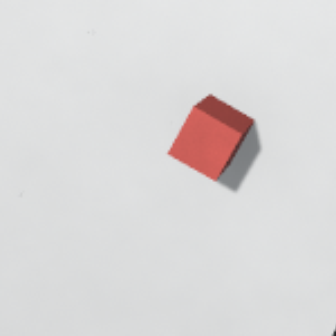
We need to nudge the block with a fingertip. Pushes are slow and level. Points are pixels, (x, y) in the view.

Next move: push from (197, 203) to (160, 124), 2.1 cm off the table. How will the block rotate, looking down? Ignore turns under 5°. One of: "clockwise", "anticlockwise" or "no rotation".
clockwise
